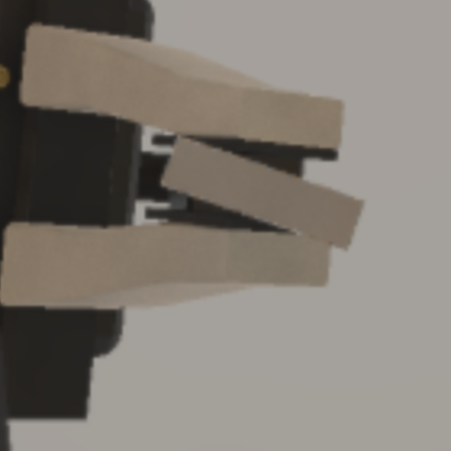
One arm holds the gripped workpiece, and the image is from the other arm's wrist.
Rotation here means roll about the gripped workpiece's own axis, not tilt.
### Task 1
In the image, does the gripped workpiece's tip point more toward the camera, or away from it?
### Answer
Toward
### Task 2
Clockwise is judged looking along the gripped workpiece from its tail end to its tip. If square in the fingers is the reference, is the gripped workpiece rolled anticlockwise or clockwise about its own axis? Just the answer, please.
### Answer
Anticlockwise
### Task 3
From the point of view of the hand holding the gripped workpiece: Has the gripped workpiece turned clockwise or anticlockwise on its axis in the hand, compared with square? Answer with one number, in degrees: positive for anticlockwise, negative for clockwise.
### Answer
14
